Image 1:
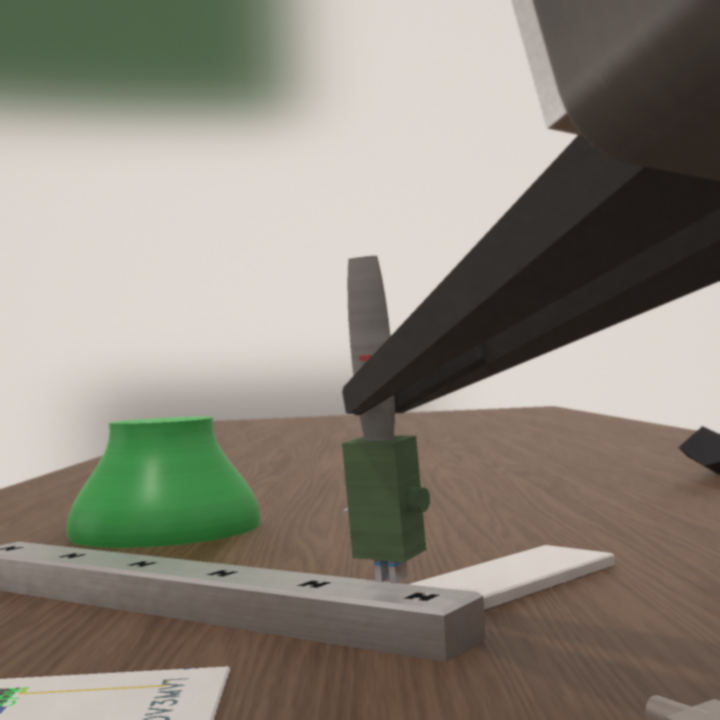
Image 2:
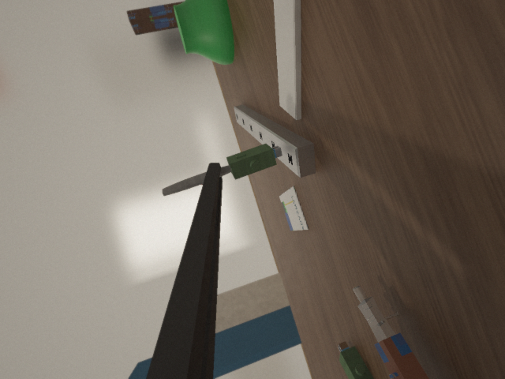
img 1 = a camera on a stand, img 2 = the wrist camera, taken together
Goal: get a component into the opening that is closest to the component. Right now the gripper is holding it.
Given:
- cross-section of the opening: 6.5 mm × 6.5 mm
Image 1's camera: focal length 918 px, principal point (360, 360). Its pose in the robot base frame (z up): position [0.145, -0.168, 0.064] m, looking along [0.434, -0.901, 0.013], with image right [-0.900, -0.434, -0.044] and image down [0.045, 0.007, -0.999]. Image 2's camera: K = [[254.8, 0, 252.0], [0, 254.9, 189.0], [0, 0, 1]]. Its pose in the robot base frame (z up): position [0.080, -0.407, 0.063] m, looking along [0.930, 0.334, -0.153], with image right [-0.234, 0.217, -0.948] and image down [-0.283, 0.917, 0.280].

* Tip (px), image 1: (391, 579)
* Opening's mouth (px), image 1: (421, 596)
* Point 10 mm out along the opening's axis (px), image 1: (419, 553)
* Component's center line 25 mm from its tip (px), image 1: (382, 477)
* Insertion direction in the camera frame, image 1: [0.04, 1.00, -0.01]
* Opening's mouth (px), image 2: (290, 159)
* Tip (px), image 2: (280, 150)
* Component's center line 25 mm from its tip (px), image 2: (244, 163)
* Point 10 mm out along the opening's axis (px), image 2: (275, 163)
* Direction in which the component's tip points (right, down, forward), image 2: [0.93, -0.35, 0.11]
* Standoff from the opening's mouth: 2.3 mm
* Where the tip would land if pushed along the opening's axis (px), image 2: (283, 149)
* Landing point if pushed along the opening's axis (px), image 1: (392, 589)
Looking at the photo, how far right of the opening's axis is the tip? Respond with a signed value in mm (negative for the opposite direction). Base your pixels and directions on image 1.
-6.9
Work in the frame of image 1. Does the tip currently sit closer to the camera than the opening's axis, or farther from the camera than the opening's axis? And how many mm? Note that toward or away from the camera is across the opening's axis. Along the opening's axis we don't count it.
8.3 mm farther
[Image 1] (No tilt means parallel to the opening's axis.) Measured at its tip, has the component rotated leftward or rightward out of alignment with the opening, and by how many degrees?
Rightward, 3°
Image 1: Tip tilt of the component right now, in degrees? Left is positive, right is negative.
-3°
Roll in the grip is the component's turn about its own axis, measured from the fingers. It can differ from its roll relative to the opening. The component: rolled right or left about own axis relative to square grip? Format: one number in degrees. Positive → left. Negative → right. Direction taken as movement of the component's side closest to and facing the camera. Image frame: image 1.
-26
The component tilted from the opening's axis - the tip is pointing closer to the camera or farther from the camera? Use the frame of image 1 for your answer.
Farther
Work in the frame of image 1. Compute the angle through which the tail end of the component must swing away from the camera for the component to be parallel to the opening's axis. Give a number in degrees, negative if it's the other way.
4
